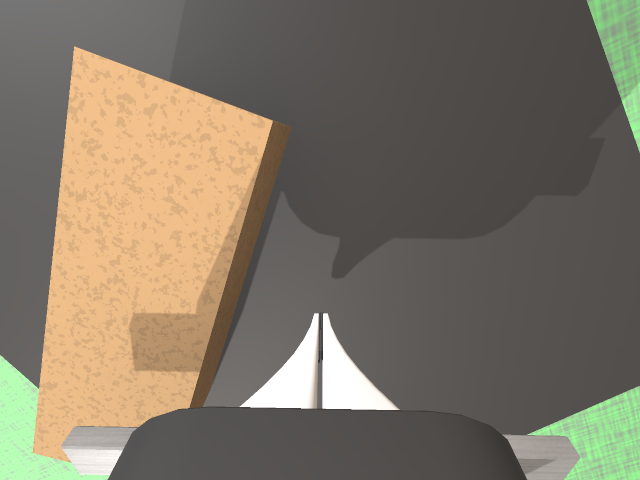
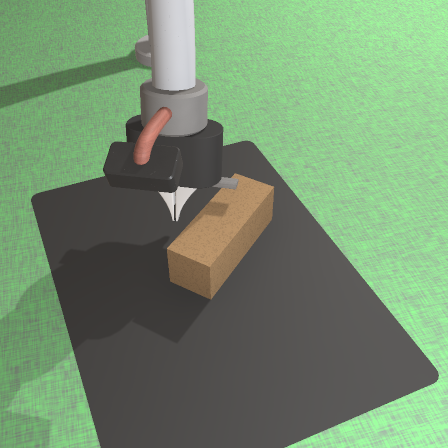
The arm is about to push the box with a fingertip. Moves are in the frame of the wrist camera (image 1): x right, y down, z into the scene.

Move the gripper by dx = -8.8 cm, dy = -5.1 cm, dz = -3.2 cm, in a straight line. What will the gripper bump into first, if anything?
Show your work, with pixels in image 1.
Path of the gripper's tip: [321, 318] to [48, 183]
Height above the table: 1.5 cm to 3.1 cm
After 2.7 cm, a finger hits the box at [208, 338].
Answer: The box

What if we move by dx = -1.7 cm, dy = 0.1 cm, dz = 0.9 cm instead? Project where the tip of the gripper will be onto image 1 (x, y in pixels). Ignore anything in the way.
[283, 316]

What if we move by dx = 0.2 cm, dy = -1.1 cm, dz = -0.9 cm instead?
[326, 295]

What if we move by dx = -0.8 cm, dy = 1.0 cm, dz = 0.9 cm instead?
[302, 335]

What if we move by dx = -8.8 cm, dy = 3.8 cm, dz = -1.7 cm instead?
[82, 432]
